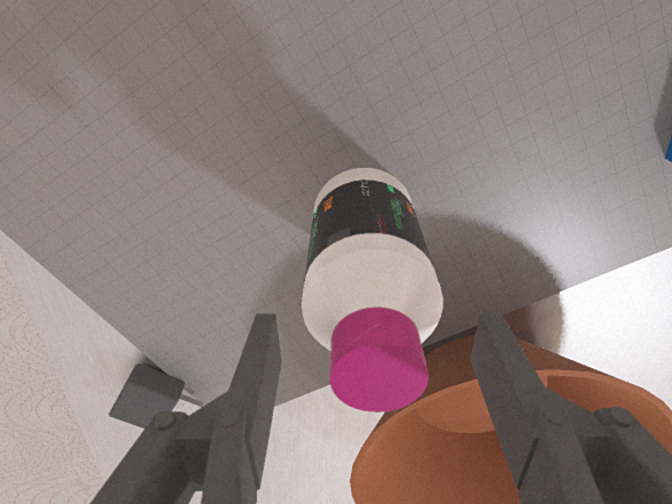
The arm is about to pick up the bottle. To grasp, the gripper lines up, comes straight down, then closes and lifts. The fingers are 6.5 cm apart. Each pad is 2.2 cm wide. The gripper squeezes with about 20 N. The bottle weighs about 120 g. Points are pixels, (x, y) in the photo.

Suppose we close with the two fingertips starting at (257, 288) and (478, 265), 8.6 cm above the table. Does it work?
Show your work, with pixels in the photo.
Way in: clear.
The fingers overlap it by 1.9 cm from their tips.
They meet a corner or a slope.
That's too steep for friction to hold.
Answer: No
